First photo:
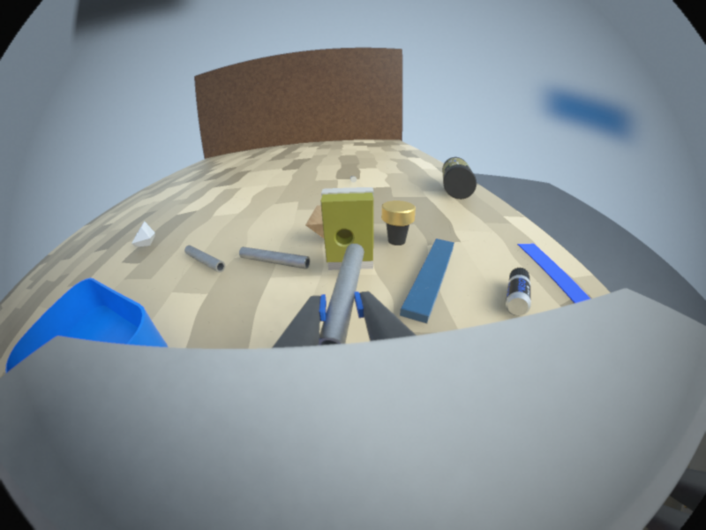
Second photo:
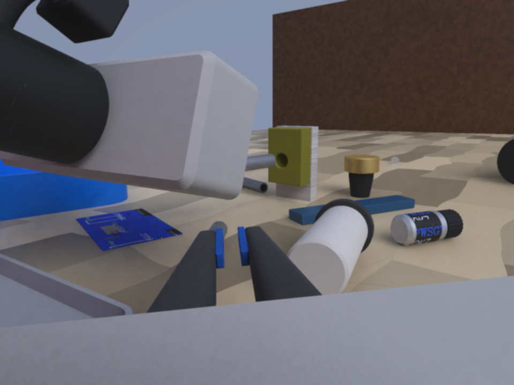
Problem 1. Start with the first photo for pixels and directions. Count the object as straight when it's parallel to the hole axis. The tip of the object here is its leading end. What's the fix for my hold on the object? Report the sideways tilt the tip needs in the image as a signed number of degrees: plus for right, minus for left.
-8°
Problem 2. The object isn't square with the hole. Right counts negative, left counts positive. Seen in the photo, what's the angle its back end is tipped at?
8°
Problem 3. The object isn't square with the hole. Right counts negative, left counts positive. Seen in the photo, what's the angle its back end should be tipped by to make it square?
-8°
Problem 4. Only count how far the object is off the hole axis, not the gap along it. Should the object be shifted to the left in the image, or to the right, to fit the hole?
It should be shifted to the left.
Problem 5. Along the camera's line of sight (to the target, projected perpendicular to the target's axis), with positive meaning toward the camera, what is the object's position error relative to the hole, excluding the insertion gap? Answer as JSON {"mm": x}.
{"mm": 4.2}
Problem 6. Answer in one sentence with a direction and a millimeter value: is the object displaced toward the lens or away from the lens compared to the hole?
It is displaced 4.2 mm toward the lens.
